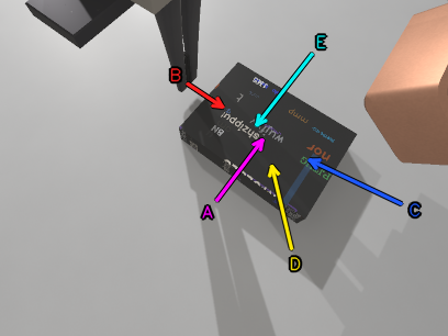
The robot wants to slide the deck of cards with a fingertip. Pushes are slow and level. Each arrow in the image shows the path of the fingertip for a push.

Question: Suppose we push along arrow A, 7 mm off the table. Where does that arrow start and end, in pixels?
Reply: From (217, 200) to (262, 140)

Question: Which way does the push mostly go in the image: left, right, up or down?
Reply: up

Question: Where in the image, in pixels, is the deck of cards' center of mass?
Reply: (265, 136)

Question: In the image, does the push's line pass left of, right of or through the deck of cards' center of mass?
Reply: Through it

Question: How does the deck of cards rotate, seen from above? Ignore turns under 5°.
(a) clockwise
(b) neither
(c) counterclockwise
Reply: b
